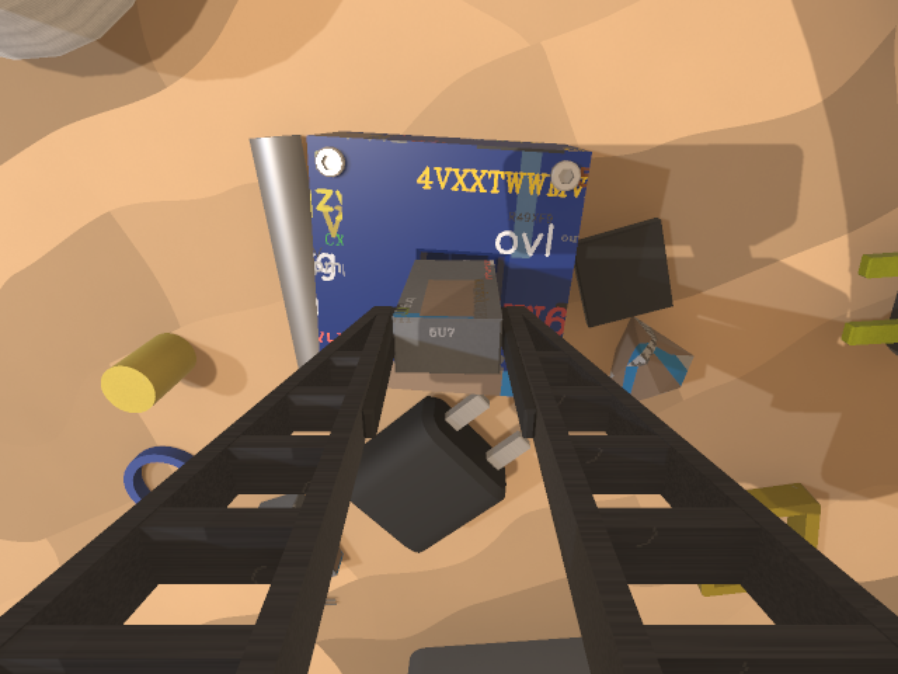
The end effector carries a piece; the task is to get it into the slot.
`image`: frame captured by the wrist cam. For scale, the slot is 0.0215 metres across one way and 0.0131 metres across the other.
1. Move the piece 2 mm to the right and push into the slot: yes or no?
No. Twist the piece 3 degrees clockwise, as seen from its tail end. Then make that move, and slide it straight in.

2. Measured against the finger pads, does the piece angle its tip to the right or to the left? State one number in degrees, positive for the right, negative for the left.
2
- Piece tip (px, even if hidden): x=454, y=281
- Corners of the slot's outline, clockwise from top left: x=420, y=252, x=505, y=257, x=500, y=306, x=418, y=301
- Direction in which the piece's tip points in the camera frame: [0.04, -0.40, 0.92]
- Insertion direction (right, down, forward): [0.04, -0.40, 0.92]
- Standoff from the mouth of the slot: 2 mm
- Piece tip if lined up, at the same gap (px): x=460, y=282
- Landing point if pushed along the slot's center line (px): x=454, y=278
